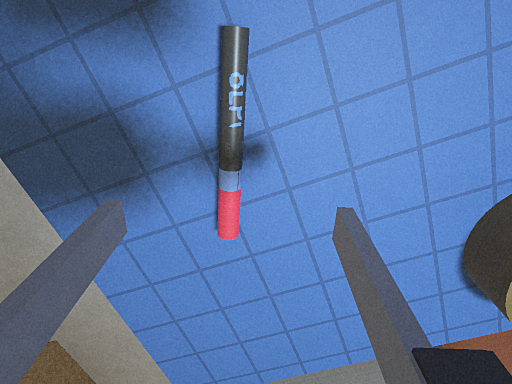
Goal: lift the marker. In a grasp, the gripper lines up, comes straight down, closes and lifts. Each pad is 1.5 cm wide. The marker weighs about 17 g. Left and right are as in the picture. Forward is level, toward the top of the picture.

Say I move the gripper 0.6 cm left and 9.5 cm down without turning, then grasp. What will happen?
It's held firmly, and lifts cleanly.
